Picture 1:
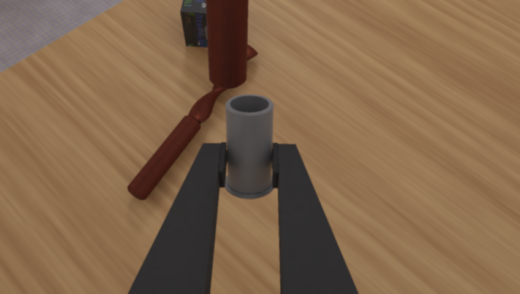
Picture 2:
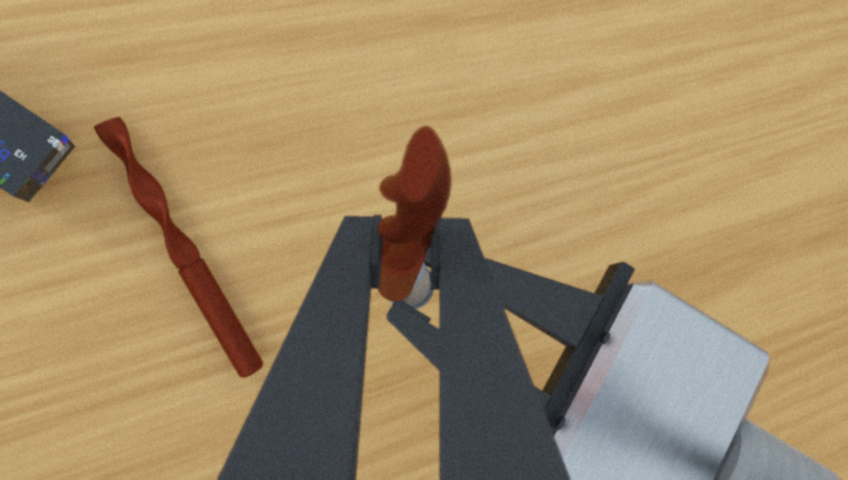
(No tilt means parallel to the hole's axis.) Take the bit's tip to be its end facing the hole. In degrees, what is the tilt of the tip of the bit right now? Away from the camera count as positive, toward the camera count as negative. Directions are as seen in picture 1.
+8.9°

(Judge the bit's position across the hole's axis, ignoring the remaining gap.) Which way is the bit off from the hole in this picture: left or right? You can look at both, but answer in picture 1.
left

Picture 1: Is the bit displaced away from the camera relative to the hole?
No

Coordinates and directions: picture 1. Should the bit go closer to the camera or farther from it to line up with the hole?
Farther

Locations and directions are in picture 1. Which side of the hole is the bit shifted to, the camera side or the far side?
The camera side, 3.1 mm.
